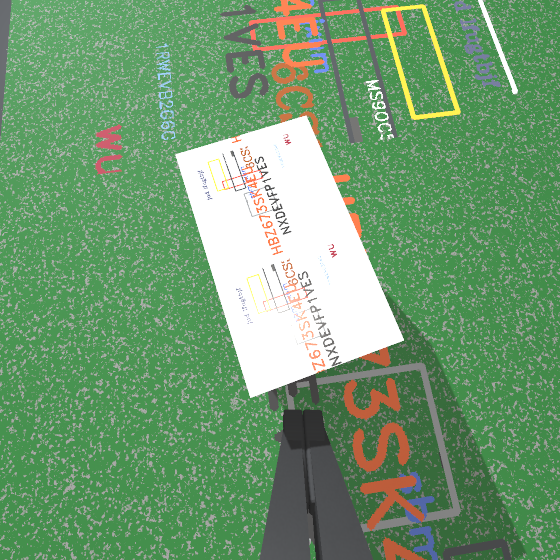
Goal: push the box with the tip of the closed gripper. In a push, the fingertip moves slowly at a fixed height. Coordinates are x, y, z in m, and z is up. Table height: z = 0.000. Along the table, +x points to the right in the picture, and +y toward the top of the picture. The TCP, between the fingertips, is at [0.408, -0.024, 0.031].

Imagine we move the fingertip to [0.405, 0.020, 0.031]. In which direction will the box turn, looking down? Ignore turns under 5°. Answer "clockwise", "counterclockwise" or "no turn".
no turn
